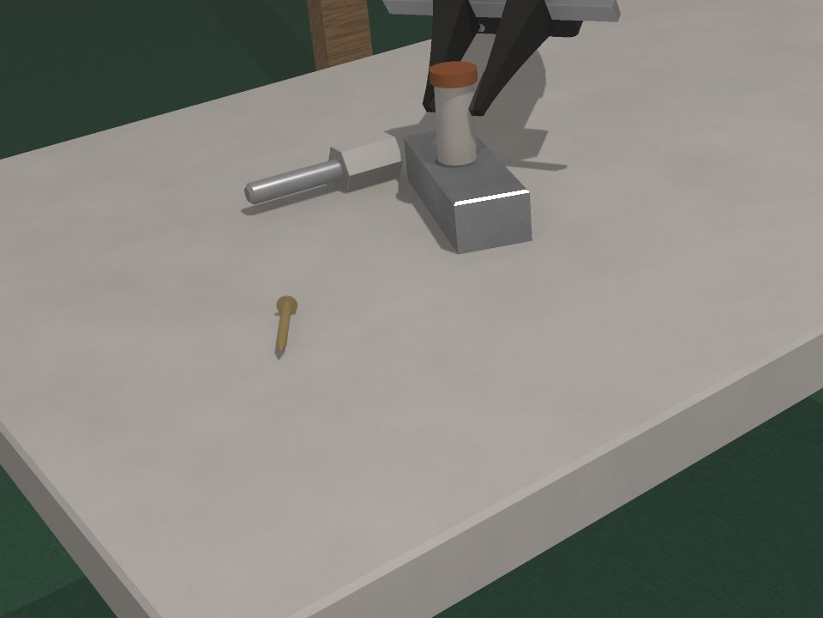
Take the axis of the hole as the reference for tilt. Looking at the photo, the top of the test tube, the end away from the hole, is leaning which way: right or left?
right

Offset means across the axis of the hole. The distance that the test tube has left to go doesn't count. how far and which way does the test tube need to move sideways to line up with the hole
1.5 mm left

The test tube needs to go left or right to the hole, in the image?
Left
